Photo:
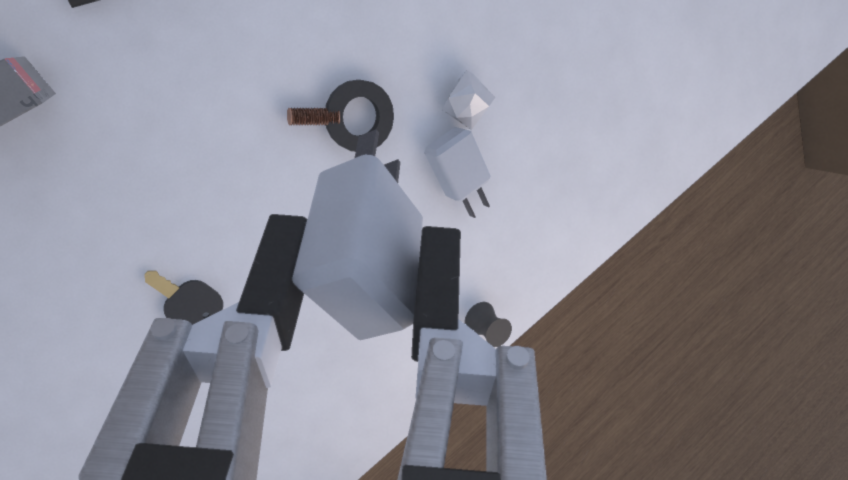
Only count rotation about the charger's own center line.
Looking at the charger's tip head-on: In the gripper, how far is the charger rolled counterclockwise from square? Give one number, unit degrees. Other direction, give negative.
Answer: -30.7
